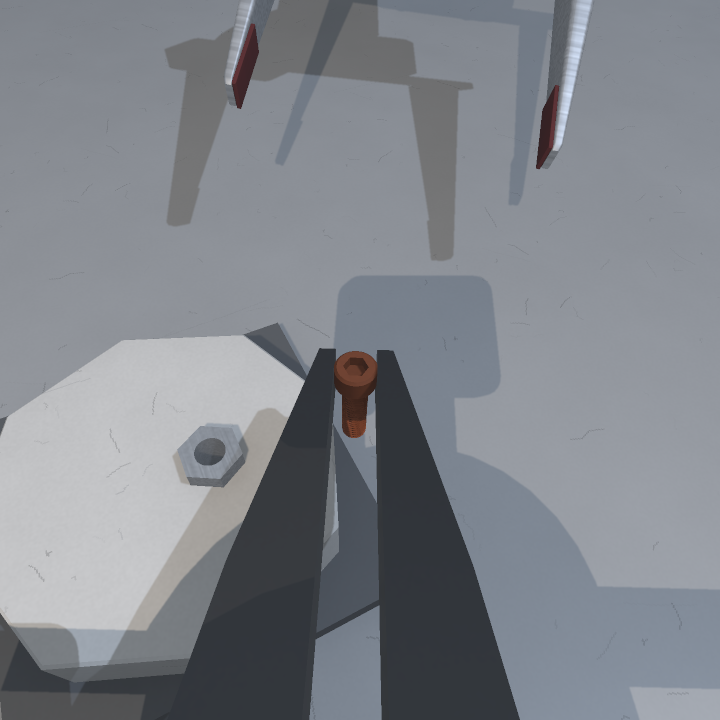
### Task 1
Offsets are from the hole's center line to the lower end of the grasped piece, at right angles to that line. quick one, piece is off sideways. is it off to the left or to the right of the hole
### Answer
to the right
